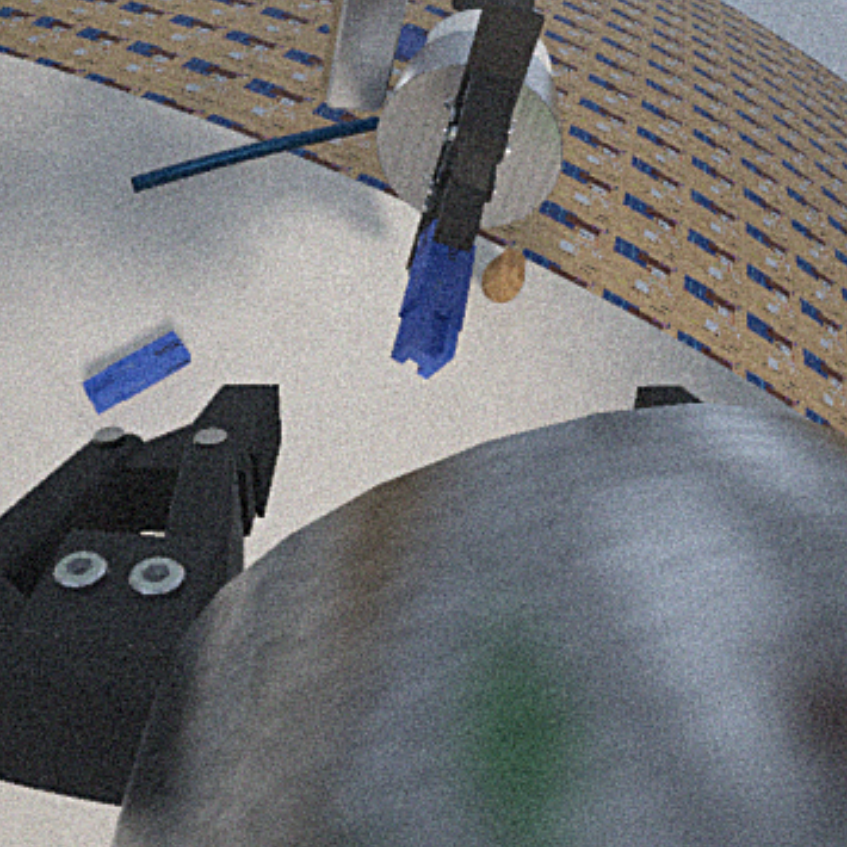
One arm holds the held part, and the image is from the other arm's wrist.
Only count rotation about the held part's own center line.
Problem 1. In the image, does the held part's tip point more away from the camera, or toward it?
Toward

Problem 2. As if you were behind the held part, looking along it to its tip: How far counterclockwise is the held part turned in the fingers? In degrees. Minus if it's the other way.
21
